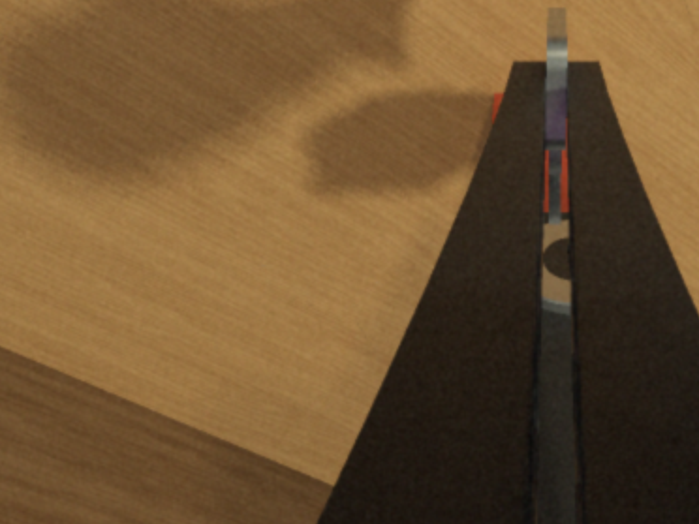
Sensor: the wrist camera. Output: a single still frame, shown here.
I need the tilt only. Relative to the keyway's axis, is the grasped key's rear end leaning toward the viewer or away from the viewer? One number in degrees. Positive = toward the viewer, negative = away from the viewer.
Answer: 0
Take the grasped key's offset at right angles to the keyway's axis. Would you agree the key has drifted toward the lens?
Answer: Yes
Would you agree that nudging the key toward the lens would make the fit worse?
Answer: Yes
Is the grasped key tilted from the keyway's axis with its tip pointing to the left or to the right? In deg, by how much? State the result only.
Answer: 0°
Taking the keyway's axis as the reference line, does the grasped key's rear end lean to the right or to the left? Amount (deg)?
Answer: 0°
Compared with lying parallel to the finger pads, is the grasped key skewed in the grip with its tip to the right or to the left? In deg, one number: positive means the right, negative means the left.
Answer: -1
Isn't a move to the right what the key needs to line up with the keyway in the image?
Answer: Yes
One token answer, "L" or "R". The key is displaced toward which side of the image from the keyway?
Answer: L
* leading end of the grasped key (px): (554, 220)
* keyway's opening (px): (574, 258)
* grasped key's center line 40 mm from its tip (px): (556, 45)
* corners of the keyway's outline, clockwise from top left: (567, 245), (579, 244), (582, 271), (569, 271)
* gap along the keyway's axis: 11.9 mm
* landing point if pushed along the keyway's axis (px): (554, 263)
